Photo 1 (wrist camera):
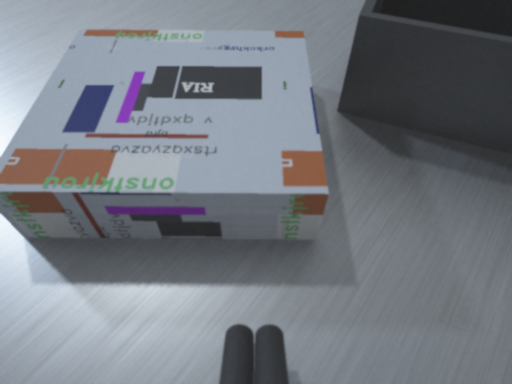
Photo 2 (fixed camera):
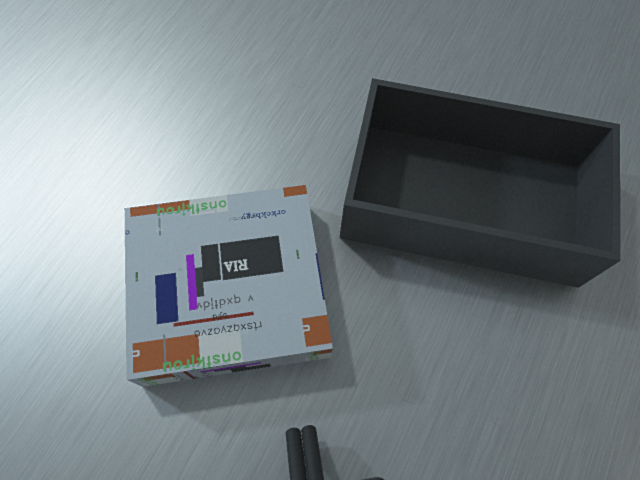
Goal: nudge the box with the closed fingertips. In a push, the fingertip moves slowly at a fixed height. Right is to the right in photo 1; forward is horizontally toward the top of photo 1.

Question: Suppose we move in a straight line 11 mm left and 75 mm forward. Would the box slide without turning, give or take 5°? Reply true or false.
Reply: false

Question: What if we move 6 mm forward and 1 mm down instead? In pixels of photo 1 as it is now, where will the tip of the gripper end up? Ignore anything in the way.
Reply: (254, 316)

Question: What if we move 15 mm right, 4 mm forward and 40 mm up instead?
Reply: (332, 252)

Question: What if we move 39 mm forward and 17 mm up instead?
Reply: (254, 188)
